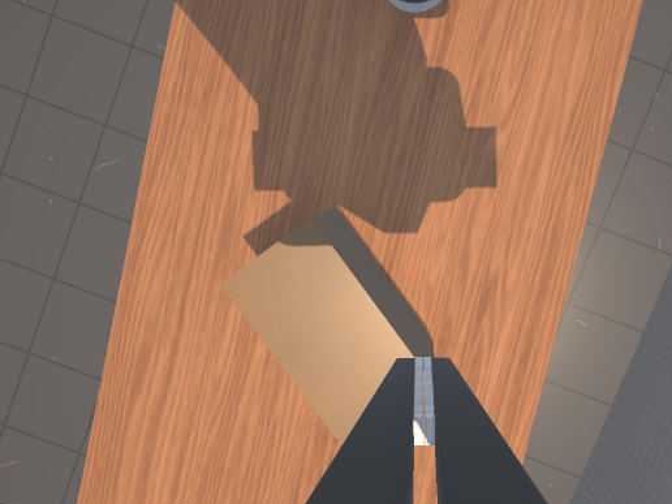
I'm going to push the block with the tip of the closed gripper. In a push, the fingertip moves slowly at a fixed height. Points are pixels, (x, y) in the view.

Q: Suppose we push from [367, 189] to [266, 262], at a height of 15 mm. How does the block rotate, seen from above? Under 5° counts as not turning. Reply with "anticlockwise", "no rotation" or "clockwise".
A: anticlockwise
